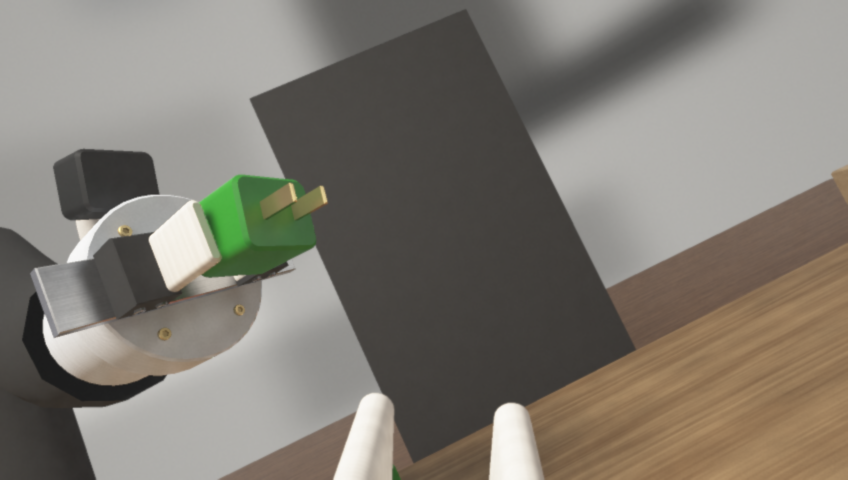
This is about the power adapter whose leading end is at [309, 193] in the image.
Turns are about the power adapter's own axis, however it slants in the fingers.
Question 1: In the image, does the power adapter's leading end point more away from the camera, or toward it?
Toward
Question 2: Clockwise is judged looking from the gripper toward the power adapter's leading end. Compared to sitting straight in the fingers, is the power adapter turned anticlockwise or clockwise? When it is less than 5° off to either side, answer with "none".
Anticlockwise
